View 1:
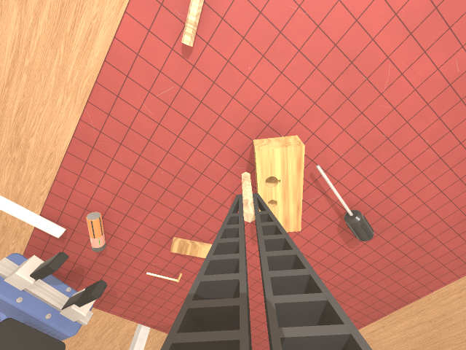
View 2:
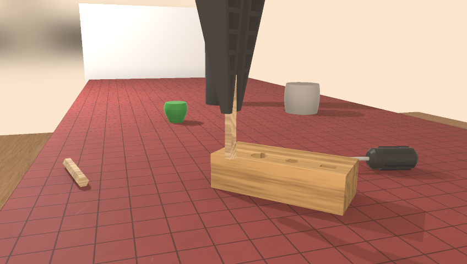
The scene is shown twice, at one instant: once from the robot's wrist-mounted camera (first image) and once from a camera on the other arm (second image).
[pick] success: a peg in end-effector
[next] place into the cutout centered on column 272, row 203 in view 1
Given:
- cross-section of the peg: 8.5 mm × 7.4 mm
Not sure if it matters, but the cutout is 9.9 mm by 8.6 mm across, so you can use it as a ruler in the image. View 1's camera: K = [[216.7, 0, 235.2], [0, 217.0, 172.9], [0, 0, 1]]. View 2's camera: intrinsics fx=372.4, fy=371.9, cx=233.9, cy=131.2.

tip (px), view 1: [245, 176]
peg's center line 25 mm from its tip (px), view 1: [247, 191]
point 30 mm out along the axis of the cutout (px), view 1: [277, 225]
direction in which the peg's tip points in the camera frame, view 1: [0.00, -0.49, 0.87]
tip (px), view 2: [230, 157]
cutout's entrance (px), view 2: [292, 160]
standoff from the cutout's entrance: 2.9 mm
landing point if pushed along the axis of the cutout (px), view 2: [230, 161]
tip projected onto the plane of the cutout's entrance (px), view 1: [245, 174]

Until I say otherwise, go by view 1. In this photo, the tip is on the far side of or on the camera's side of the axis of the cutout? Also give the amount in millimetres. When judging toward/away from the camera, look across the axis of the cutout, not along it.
37.2 mm to the camera's side
